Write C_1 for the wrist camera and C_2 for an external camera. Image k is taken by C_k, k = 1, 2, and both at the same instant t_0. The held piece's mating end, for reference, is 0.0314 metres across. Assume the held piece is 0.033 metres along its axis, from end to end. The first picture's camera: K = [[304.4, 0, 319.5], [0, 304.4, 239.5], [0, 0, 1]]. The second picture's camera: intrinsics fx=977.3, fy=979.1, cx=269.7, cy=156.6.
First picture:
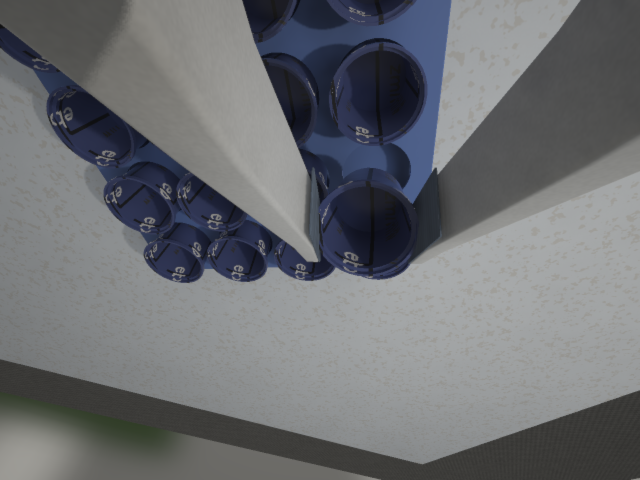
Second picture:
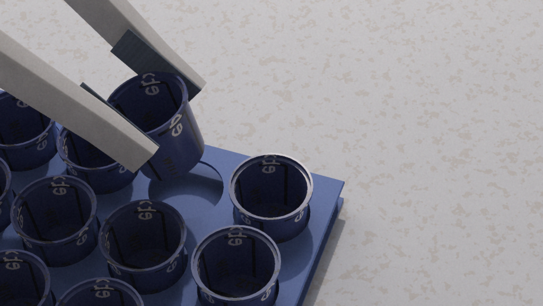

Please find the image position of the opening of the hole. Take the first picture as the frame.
[376, 173]
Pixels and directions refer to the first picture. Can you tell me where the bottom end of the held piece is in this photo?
[368, 201]
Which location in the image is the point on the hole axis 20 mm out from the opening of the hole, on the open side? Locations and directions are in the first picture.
[378, 193]
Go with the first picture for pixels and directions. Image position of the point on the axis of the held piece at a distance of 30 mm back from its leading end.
[365, 228]
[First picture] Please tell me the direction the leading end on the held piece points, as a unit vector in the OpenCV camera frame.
[0.18, -0.44, 0.88]
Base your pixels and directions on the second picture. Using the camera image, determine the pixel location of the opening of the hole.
[185, 188]
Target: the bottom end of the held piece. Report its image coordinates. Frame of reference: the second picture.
[171, 153]
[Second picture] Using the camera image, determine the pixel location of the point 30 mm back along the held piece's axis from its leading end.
[146, 108]
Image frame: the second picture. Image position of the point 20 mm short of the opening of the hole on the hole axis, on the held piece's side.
[181, 161]
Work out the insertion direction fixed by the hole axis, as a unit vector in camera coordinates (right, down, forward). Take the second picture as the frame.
[0.02, 0.64, 0.77]
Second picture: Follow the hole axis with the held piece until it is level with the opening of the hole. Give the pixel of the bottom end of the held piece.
[177, 194]
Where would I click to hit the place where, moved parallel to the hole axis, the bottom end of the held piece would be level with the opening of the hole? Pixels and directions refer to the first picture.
[367, 170]
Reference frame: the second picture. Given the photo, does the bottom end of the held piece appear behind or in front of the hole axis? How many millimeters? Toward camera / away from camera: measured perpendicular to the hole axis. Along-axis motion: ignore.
in front, 3 mm
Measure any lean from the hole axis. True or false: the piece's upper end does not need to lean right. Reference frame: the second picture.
false
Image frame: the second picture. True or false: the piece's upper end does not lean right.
true
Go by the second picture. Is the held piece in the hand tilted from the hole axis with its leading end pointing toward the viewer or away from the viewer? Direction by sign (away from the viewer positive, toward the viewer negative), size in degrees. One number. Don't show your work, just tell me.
-4
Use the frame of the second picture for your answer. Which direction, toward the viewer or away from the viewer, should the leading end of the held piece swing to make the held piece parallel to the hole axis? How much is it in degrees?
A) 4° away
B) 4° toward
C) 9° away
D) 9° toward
A
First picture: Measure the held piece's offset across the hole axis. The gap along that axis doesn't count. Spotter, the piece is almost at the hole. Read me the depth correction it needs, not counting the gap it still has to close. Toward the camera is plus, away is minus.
-2 mm
